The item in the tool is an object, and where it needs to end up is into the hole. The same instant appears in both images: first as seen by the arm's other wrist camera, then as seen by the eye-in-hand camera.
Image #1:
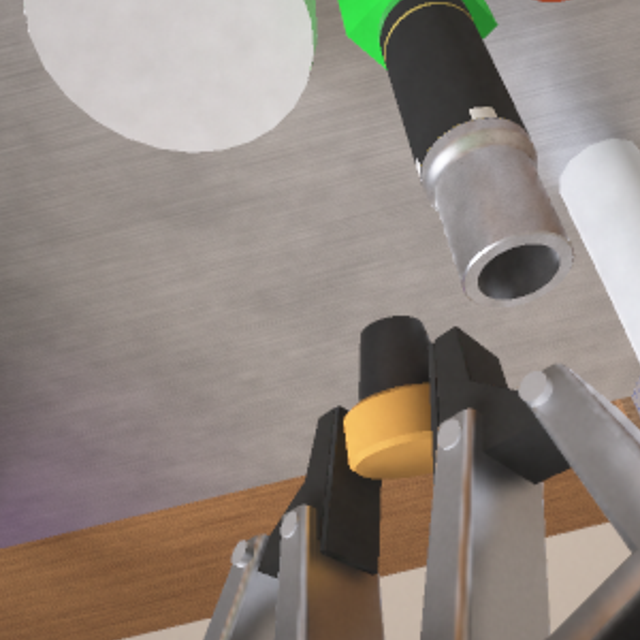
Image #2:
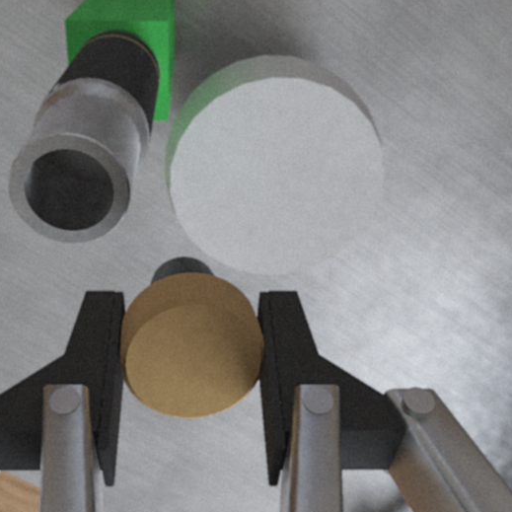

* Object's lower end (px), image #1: (392, 332)
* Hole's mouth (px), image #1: (518, 273)
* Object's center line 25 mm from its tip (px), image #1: (414, 449)
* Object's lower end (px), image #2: (183, 285)
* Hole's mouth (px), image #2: (69, 191)
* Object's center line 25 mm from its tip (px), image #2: (193, 356)
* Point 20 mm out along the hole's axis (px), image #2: (49, 237)
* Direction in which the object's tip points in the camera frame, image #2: [-0.08, -0.40, 0.91]
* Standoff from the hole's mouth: 8 mm
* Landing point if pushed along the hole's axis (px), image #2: (183, 266)
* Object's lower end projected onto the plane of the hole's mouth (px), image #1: (385, 302)
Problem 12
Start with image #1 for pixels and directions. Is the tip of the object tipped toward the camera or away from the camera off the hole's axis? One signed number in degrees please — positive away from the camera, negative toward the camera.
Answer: -5
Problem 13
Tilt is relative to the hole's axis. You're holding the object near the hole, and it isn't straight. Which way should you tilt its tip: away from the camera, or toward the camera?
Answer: away
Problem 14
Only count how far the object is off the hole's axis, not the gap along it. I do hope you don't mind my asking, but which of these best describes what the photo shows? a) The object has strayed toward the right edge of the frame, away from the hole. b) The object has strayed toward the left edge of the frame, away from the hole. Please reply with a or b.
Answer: b
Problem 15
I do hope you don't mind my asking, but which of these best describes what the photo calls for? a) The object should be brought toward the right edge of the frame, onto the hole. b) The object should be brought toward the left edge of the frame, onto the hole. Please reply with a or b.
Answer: a
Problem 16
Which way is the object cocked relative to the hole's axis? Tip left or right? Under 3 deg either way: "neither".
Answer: neither
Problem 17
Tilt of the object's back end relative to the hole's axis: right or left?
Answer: Left
